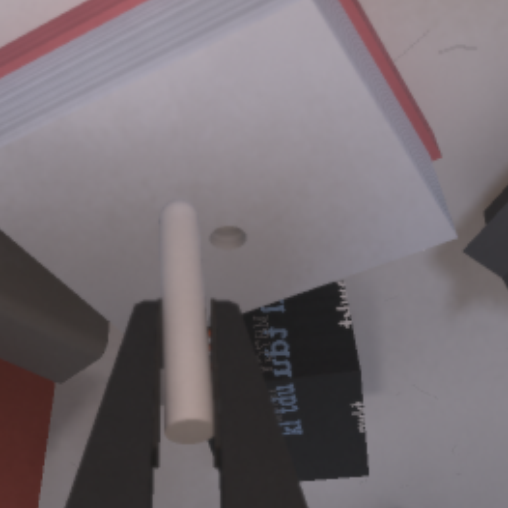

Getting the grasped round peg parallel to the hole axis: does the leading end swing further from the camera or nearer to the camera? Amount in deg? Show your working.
Leading end at (178, 204)
30 mm back along its center line: (187, 389)
If it were straight, that would be at (176, 390)
The difference has a component of 0.0 px nearer to the camera
At about 4.25 px/mm, that's 0.0 / 4.25 = 0.0 mm
Its rear end leans asin(0.0 / 30) = 0° that way
Final answer: 0°

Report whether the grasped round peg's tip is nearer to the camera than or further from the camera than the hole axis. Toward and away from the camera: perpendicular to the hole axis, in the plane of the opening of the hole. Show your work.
Leading end at (178, 204), hole at (228, 238)
Gap along the axis ≈ 6.7 mm
Pushed straight in, it lands at (178, 172)
Its miss has a component of 66.2 px nearer to the camera
Scale that way ≈ 4.04 px/mm
Offset = 66.2 / 4.04 = 16.4 mm
Final answer: nearer
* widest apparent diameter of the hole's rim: 37 px
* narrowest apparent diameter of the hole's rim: 24 px
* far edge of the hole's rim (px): (227, 249)
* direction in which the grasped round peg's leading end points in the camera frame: [-0.05, -0.63, 0.77]
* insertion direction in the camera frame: [0.00, -0.64, 0.77]
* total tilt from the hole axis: 3°
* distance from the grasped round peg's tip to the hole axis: 18.2 mm
